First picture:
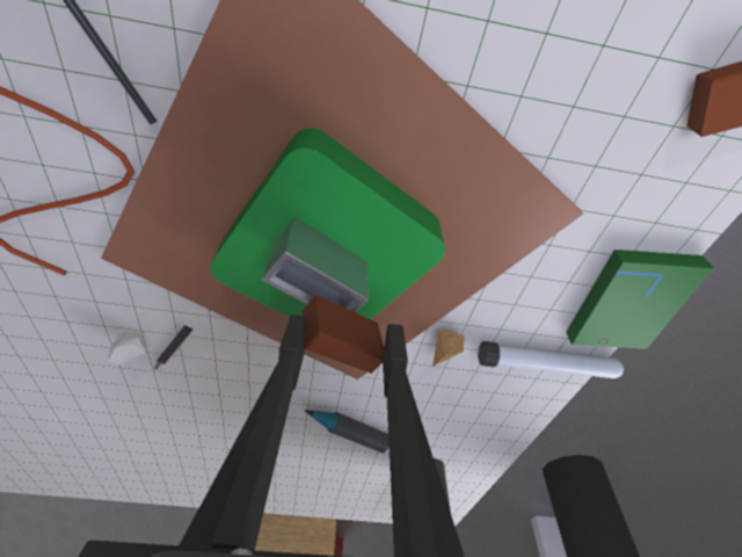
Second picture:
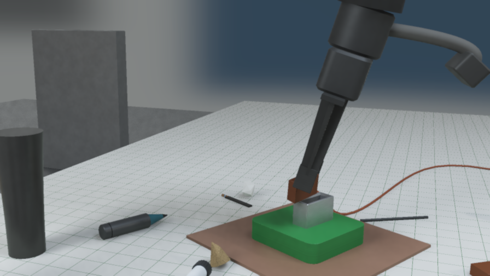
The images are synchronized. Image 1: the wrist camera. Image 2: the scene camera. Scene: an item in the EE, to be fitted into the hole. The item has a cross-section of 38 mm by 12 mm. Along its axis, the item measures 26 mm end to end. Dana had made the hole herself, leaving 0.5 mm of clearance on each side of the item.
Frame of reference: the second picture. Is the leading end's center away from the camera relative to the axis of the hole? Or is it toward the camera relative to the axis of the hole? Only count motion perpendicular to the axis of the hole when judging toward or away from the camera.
Toward
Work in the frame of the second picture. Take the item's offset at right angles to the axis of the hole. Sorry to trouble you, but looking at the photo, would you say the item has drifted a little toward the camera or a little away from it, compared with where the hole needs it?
toward
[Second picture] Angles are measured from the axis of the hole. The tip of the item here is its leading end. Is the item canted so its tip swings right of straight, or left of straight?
Left
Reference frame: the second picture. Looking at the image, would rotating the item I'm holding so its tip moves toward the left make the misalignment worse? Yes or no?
Yes
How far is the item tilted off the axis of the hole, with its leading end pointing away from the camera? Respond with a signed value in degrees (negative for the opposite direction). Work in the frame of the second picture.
11
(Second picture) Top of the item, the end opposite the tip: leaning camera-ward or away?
Camera-ward
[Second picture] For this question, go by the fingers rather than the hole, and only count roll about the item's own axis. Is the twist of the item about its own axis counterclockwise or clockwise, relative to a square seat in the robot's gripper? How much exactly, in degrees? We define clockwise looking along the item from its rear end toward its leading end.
Clockwise, 31°
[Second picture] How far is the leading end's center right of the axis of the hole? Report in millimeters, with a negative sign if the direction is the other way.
-13.8
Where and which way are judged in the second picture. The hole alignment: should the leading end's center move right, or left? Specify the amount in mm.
Right, 13.8 mm
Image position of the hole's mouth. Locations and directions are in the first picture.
x=315, y=290
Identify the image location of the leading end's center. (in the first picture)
x=340, y=315
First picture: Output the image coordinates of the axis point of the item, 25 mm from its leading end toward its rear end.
x=346, y=353
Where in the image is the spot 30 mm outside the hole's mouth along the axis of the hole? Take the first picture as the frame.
x=307, y=338
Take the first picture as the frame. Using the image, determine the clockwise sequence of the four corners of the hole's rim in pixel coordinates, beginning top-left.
x=288, y=262, x=355, y=301, x=340, y=315, x=274, y=279
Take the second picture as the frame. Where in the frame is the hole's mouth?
x=313, y=197
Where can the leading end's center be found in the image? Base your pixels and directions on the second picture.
x=301, y=197
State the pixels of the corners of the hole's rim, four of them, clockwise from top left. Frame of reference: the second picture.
x=298, y=200, x=320, y=193, x=328, y=195, x=307, y=202
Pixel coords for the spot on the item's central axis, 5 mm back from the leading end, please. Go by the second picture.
x=302, y=193
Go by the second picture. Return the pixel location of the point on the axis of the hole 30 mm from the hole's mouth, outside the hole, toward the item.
x=315, y=173
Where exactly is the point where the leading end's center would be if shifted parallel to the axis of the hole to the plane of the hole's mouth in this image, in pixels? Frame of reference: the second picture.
x=301, y=200
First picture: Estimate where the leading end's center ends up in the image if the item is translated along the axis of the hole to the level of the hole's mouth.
x=341, y=310
